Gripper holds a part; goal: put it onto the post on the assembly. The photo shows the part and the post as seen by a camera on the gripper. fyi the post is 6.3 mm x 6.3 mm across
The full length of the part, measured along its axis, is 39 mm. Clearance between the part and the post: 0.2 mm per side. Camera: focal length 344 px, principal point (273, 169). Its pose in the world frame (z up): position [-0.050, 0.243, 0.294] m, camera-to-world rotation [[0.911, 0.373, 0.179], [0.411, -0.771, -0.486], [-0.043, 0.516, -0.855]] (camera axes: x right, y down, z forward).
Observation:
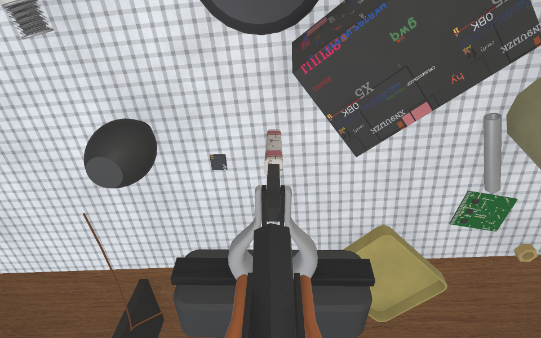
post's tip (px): (273, 216)
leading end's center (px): (272, 233)
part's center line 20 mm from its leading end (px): (273, 286)
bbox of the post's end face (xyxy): [266, 210, 279, 222]
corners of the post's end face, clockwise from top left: (266, 210), (279, 210), (279, 222), (266, 221)
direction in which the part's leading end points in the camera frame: [-0.01, -0.73, 0.69]
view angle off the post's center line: 28°
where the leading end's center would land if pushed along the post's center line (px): (273, 216)
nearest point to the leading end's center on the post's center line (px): (272, 233)
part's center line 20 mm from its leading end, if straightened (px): (272, 267)

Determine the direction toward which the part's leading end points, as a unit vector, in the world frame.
[-0.16, 0.22, -0.96]

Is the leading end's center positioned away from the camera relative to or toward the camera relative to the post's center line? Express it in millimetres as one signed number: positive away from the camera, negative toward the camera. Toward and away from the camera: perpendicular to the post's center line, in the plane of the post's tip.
0

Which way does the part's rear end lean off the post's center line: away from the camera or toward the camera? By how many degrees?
27° away

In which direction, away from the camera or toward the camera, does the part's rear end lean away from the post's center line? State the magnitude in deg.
27° away

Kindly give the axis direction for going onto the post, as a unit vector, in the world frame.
[0.04, -0.19, -0.98]

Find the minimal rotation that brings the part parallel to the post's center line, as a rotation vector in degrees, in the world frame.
[-24, -12, 1]

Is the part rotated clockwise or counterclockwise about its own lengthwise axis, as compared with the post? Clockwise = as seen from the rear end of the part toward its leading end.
counterclockwise

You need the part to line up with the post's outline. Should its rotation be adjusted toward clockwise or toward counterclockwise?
It should be adjusted toward clockwise.

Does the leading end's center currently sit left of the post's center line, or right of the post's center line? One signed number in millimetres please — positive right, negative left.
0
